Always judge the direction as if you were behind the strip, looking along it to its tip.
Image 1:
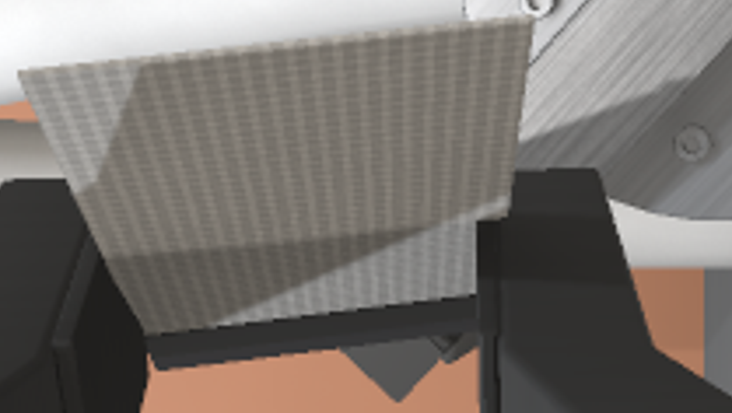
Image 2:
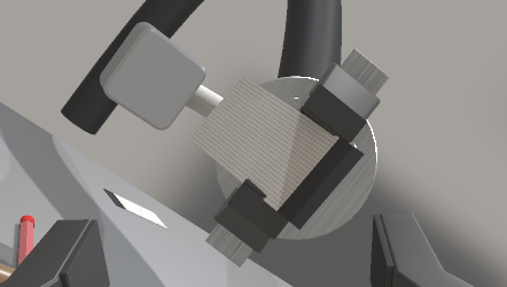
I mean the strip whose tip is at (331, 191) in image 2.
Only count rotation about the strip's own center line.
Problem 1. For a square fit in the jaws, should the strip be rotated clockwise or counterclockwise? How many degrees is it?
clockwise, 7°
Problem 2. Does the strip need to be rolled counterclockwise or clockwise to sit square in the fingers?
clockwise
